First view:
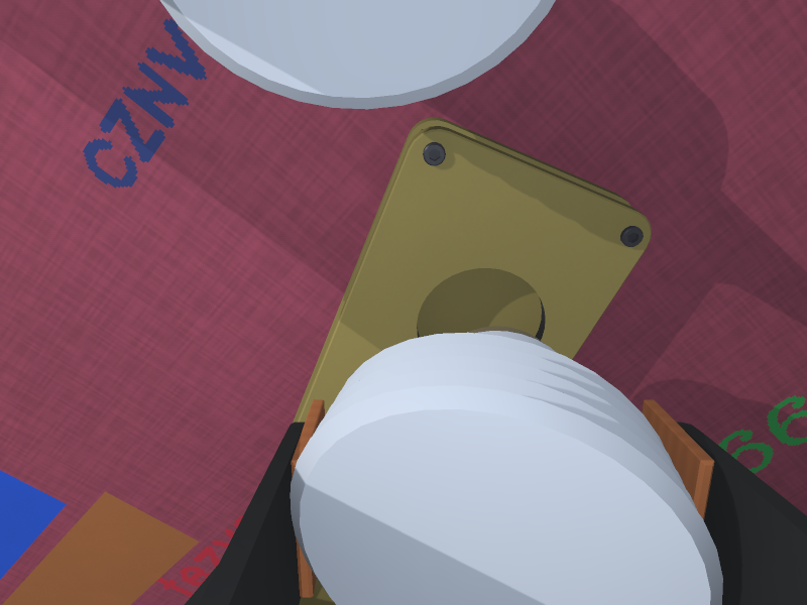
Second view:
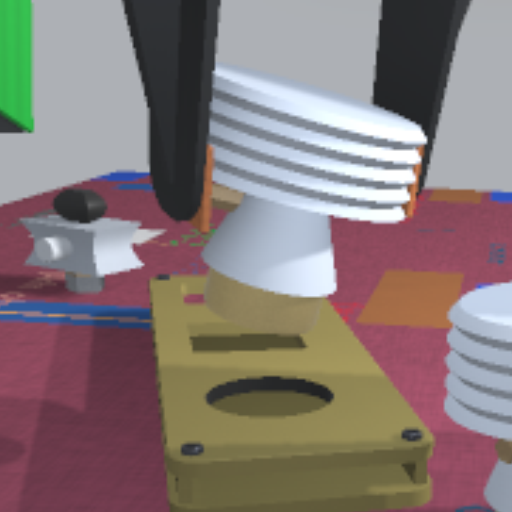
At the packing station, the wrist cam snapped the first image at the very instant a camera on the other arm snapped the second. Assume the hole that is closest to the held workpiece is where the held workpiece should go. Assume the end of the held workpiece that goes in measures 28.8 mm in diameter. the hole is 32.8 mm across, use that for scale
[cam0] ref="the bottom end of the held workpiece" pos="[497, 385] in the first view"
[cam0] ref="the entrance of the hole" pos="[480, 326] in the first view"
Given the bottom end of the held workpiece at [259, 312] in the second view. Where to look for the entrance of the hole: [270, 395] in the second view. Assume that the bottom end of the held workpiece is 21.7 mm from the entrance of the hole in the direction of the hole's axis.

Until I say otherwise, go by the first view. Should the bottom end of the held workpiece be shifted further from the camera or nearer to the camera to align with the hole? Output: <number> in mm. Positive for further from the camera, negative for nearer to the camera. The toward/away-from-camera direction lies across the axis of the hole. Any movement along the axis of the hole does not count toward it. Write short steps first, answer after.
The first view: leading end at [497, 385], hole at [480, 326]
The second view: leading end at [259, 312], hole at [270, 395]
Let g be the gap along the axis, d the offset away from the first view's camera, and s the offset to the right in the first view
s ≈ 0.5 mm
In the first view it looks 13.5 mm out along the axis: 0.52 g + 0.85 d = 13.5
In the second view it looks 21.0 mm out along the axis: 0.95 g + 0.23 d - 0.23 s = 21.0
Solving: g = 21.6 mm, d = 2.7 mm
Answer: -2.7
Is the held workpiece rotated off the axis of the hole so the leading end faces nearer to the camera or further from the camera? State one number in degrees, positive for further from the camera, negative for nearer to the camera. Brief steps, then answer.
If it were straight, the held workpiece would be seen about 38° from end-on
It's seen about 25° from end-on
Its tail end leans 38 - 25 = 13° nearer to the camera, so its leading end points further from the camera
Answer: 13
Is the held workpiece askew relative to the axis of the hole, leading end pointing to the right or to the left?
Right
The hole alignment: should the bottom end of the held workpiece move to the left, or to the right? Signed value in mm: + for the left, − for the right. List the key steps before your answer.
Leading end at [497, 385], hole at [480, 326]
Gap along the axis ≈ 21.7 mm
Pushed straight in, it lands at [484, 334]
Its miss has a component of 2.0 px to the right
Scale that way ≈ 3.93 px/mm
Offset = 2.0 / 3.93 = 0.5 mm
Answer: 0.5
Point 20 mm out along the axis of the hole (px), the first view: [492, 372]
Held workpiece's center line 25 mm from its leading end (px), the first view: [496, 445]
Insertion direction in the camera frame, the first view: [0.00, -0.47, 0.88]
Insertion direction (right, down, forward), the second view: [-0.05, 0.94, 0.35]
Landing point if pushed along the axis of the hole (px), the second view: [261, 394]
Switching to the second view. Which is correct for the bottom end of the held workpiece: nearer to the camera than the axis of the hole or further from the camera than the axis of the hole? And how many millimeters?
Further, 1.5 mm
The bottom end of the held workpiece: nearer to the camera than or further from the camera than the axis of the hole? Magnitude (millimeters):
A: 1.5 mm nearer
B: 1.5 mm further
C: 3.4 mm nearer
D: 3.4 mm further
B
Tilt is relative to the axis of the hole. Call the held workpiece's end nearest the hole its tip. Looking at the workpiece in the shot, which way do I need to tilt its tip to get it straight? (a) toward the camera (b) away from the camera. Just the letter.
a
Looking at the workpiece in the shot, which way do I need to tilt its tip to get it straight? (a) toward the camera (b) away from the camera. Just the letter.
a
